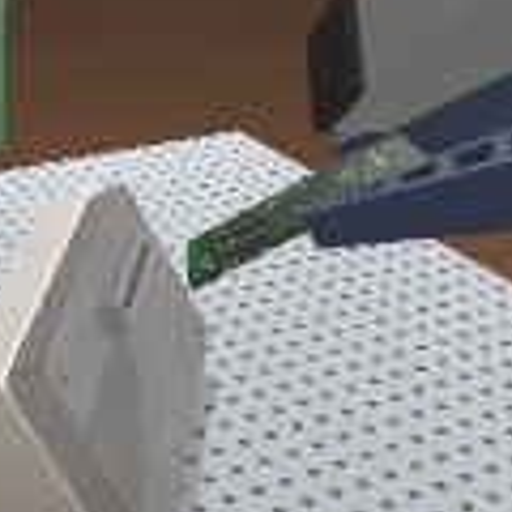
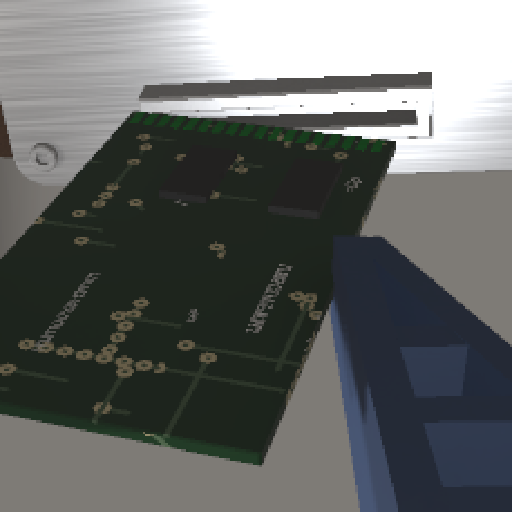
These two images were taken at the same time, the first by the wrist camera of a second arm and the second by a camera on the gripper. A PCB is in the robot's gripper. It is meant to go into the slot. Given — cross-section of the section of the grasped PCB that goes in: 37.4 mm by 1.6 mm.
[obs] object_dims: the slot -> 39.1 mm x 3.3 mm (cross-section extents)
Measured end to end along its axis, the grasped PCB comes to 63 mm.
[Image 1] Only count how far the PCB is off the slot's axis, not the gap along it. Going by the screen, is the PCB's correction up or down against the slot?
The correction is up on the screen.
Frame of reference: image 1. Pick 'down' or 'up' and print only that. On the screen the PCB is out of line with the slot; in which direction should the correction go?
up
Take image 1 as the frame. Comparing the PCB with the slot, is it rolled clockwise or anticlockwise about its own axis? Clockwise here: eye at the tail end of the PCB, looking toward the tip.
clockwise
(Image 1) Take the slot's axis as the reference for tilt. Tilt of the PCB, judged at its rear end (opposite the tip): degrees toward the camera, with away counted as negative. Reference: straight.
-9°
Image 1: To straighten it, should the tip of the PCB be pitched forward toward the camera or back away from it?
The tip should be pitched back away from the camera.
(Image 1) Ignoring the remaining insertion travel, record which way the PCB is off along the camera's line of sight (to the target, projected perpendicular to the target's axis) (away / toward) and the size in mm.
Away, 3.0 mm
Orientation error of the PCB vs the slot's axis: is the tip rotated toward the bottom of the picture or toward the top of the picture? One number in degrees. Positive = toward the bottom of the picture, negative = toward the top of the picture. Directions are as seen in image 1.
6
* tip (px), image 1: [188, 265]
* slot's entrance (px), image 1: [137, 274]
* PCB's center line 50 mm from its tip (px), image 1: [364, 171]
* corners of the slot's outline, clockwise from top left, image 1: [145, 237], [150, 247], [129, 315], [123, 304]
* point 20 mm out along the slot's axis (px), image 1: [205, 246]
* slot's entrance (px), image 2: [283, 119]
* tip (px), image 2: [261, 130]
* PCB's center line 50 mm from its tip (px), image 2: [122, 339]
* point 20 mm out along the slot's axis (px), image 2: [270, 176]
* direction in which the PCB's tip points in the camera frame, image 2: [0.30, -0.61, 0.73]
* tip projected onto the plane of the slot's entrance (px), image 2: [270, 95]
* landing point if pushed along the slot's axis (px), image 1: [145, 282]
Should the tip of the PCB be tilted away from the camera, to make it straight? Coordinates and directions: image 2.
Yes
